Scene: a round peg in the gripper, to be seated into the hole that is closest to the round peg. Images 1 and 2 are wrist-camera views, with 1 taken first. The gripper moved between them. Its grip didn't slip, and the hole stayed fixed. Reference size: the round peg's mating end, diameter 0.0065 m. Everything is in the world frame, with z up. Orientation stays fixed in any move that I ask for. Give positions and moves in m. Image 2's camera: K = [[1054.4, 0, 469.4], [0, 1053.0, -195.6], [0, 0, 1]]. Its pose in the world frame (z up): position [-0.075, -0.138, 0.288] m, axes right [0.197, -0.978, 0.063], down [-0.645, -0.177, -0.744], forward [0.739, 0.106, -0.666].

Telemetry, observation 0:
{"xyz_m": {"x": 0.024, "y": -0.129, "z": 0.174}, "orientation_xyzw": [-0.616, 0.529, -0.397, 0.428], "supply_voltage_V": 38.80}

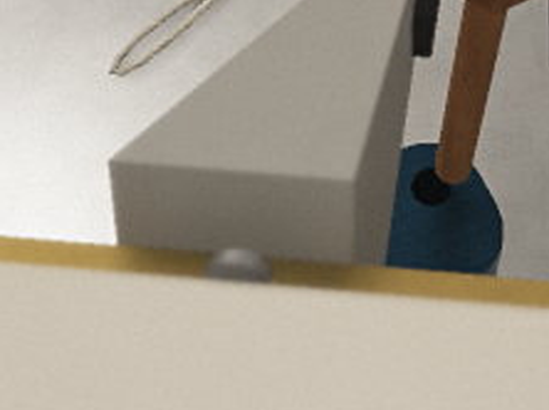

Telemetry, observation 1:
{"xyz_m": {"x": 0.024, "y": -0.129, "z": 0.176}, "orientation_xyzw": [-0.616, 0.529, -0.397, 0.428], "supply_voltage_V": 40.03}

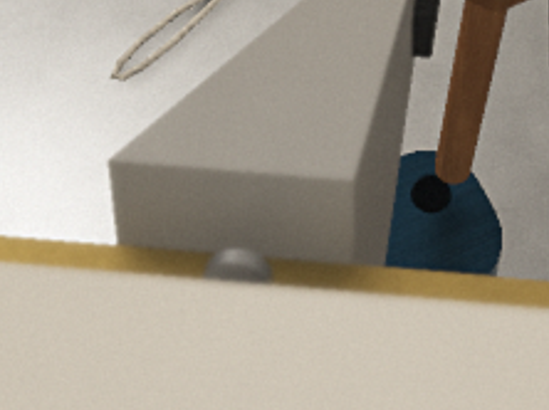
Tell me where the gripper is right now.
{"x": 0.024, "y": -0.129, "z": 0.176}
